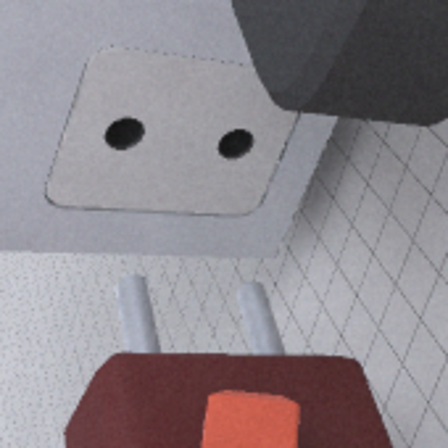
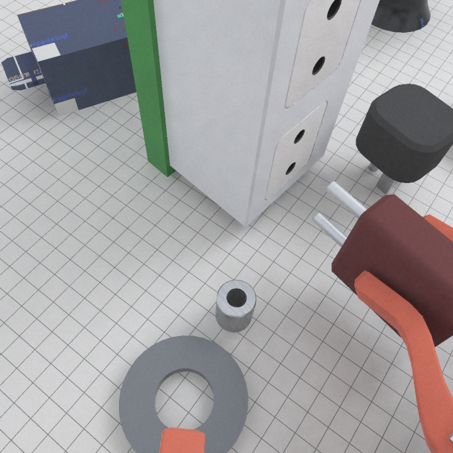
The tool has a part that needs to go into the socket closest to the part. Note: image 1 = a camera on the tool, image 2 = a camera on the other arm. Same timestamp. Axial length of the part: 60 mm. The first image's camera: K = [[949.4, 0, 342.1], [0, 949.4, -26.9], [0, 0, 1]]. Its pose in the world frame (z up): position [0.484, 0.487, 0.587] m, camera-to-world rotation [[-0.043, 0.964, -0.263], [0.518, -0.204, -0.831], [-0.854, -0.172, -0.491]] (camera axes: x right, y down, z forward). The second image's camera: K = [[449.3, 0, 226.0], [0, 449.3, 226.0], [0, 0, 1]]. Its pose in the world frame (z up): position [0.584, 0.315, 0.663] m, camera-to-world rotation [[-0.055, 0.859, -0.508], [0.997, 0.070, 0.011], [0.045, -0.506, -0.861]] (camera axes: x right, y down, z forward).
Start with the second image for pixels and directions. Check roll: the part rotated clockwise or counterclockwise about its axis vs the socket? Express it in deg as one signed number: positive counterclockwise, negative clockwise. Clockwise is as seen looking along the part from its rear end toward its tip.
-3

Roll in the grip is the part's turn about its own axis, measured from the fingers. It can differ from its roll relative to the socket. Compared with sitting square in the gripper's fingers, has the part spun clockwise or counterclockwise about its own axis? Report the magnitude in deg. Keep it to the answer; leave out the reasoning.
18 degrees clockwise

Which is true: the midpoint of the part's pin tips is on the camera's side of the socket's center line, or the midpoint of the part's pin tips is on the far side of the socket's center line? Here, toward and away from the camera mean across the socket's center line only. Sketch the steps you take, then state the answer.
The second image: tip at (322, 201), socket at (294, 153)
The first image: tip at (192, 285), socket at (182, 139)
Let g be the gap along the axis, d the offset away from the second image's camera, and s the offset downward in the second image
s ≈ 8.3 mm
In the second image it looks 18.2 mm out along the axis: 0.95 g + 0.3 d - 0.01 s = 18.2
In the first image it looks -6.2 mm across the axis (right is positive): 1.0 d + 0.03 s = -6.2
Solving: g = 21.3 mm, d = -6.4 mm
Answer: Camera's side

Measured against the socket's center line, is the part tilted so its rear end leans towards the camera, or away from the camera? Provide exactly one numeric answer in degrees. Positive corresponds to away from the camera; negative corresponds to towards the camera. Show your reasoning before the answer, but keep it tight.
If it were straight, the part would be seen about 79° from end-on
It's seen about 75° from end-on
Its rear end leans 79 - 75 = 4° towards the camera, so its tip points away from the camera
Answer: -4

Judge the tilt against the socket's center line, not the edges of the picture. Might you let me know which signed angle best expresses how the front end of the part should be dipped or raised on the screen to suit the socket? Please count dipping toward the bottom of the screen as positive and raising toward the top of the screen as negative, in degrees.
+5°
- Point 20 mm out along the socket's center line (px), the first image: (214, 223)
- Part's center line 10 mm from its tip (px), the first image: (206, 344)
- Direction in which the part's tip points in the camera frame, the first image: [-0.33, -0.55, 0.77]
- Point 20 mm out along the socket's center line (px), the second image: (336, 183)
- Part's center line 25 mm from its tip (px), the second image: (375, 248)
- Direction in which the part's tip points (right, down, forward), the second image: [-0.65, -0.67, 0.36]
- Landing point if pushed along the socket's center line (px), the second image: (277, 168)
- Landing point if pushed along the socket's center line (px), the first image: (160, 191)
